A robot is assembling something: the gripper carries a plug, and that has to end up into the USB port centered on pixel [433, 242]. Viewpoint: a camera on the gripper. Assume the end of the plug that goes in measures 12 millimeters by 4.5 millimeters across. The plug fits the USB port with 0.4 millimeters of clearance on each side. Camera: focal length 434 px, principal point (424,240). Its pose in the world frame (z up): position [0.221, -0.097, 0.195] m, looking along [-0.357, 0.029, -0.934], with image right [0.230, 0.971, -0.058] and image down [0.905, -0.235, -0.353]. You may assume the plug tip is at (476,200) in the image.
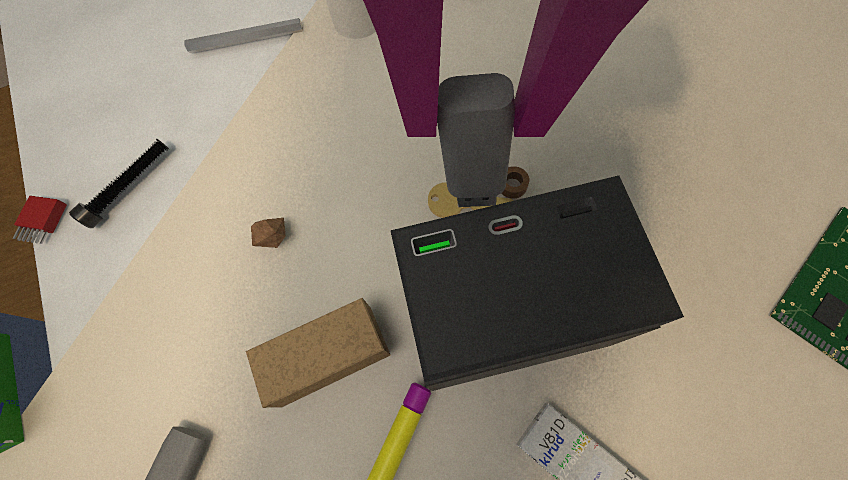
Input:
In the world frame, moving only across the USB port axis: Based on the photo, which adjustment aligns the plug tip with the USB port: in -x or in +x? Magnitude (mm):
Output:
+x, 10 mm
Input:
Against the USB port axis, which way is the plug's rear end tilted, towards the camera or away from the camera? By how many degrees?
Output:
Towards, 1°
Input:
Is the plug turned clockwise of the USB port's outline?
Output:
Yes.
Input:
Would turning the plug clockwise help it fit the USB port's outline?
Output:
No.
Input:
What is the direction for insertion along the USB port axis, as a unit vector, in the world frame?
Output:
[0.00, 0.00, -1.00]
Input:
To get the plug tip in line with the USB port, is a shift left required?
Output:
Yes
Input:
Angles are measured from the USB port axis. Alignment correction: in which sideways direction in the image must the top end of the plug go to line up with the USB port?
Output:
Right
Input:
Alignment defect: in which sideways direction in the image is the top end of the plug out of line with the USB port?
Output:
Left
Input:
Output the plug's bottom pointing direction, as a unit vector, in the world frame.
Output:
[0.00, 0.06, -1.00]
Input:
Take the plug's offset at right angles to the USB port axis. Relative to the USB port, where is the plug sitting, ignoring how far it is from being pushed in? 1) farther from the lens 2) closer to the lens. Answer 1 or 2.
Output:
1
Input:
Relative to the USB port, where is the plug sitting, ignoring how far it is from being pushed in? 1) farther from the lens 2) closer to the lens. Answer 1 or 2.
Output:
1
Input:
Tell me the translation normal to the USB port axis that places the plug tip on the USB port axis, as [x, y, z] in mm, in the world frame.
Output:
[9.7, -16.5, 0.0]
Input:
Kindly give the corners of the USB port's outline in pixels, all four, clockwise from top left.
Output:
(412,239), (451,230), (455,245), (415,254)
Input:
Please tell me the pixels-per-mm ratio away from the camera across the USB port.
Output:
3.0
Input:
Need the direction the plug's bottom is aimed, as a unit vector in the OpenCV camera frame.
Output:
[0.12, 0.34, 0.93]
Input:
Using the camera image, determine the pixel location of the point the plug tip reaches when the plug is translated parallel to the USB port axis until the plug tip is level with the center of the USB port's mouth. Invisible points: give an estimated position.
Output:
(476,203)
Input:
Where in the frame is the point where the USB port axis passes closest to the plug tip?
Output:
(433,240)
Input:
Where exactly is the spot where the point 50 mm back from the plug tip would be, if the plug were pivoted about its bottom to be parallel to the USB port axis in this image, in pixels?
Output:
(489,96)
